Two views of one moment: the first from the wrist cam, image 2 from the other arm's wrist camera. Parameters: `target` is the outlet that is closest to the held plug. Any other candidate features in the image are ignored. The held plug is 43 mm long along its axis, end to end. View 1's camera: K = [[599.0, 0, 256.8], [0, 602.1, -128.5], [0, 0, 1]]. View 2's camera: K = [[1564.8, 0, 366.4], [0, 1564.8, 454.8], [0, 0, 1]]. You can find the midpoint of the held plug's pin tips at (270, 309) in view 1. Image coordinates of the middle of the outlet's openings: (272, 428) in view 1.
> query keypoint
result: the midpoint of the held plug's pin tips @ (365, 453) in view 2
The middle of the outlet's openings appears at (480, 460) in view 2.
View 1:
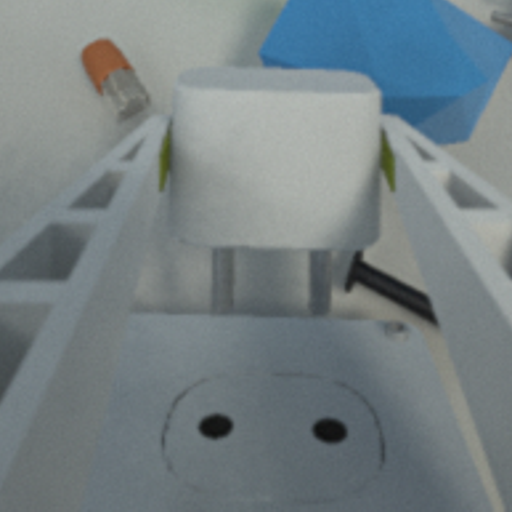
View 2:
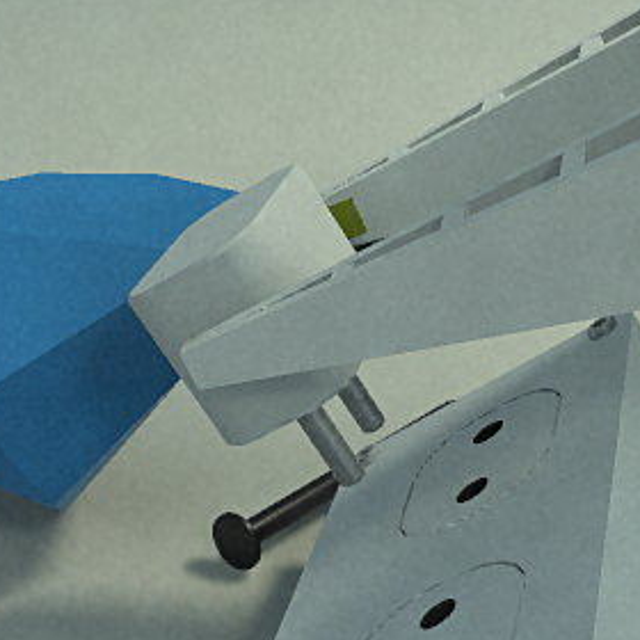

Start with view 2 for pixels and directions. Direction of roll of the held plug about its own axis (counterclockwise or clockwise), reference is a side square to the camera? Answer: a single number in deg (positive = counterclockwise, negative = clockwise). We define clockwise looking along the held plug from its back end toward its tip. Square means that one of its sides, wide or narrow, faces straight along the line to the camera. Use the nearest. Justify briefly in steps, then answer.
Across its tip, its midline runs from (354, 458) to (376, 447)
Square to the camera, that would run from (354, 460) to (376, 445)
So it's rolled about 23° clockwise
So: -23
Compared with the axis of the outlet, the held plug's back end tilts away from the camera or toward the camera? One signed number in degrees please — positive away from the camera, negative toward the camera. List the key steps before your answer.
If it were straight, the held plug would be seen about 73° from end-on
It's seen about 73° from end-on
Its back end leans 73 - 73 = 0°
So: 0
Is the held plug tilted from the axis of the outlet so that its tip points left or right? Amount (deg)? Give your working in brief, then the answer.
Tip at (365, 453)
30 mm back along its center line: (262, 298)
If it were straight, that would be at (253, 304)
The difference has a component of 11.0 px right
At about 6.48 px/mm, that's 11.0 / 6.48 = 1.7 mm
Its back end leans asin(1.7 / 30) = 3° that way, so its tip points left
So: left, 3°
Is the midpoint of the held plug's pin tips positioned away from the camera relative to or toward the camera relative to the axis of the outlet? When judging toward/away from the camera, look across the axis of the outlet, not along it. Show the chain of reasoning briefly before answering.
View 2: tip at (365, 453), outlet at (480, 460)
View 1: tip at (270, 309), outlet at (272, 428)
Let g be the gap along the axis, d the offset away from view 2's camera, and s the offset to the right in view 2
s ≈ -14.0 mm
In view 2 it looks 11.7 mm out along the axis: 0.94 g + 0.34 d + 0.01 s = 11.7
In view 1 it looks -0.4 mm across the axis (right is positive): 0.91 d + 0.41 s = -0.4
Solving: g = 10.5 mm, d = 5.9 mm
So: away
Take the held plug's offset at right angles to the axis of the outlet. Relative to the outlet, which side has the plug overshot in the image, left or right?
Left
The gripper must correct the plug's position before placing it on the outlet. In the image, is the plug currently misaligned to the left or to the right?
To the left
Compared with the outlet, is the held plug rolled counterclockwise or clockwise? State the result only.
counterclockwise
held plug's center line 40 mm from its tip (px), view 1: (275, 94)
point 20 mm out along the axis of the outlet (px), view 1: (272, 294)
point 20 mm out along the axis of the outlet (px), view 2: (408, 361)
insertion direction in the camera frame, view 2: [0.58, 0.76, 0.30]
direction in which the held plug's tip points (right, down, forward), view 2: [0.53, 0.79, 0.30]
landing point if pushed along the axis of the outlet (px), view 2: (403, 502)
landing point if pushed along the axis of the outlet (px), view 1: (270, 370)
